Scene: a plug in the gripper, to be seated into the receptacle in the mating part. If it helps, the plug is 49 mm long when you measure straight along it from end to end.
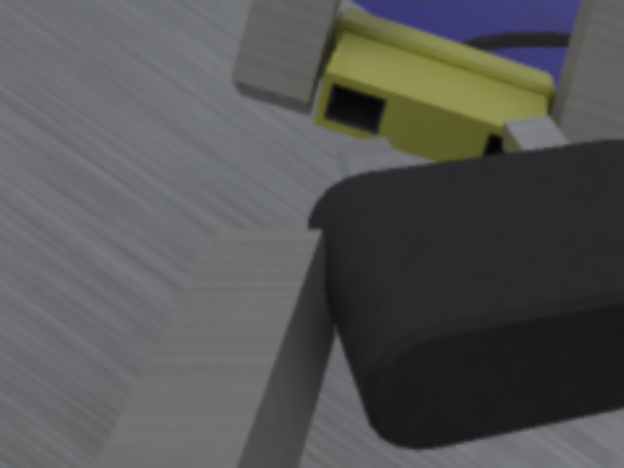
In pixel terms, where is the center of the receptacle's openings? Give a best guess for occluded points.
[433, 133]
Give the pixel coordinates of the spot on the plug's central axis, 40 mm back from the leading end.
[550, 316]
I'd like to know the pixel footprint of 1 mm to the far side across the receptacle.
6.9
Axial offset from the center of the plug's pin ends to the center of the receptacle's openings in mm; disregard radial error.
8.0 mm
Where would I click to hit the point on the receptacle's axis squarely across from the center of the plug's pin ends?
[430, 155]
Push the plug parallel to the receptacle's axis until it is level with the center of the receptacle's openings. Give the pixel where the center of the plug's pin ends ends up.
[446, 119]
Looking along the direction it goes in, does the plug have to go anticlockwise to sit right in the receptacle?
No
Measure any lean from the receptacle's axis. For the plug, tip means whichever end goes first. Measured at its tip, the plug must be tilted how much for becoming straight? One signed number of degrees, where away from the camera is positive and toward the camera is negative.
+5°
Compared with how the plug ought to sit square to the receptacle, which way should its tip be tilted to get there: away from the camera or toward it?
Away from the camera
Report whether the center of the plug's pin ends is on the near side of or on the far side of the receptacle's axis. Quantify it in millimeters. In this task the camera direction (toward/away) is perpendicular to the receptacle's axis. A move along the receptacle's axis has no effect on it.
near side, 2.3 mm
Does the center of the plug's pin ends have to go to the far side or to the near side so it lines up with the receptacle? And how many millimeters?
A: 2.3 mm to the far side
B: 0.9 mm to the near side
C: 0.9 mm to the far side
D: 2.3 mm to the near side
A
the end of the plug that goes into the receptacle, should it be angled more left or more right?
right
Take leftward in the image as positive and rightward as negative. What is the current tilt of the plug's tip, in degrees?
19°
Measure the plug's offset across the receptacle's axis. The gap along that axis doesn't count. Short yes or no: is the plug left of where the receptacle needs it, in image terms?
No
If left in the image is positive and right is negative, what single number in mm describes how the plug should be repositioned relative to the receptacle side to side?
+1.6 mm
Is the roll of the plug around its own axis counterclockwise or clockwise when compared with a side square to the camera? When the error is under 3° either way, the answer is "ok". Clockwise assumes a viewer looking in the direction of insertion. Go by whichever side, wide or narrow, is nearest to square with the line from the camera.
clockwise
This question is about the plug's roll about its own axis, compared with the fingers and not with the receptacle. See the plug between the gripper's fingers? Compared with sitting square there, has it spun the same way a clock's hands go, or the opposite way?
It has spun the same way as a clock's hands, by 3°.
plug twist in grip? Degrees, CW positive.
+3°
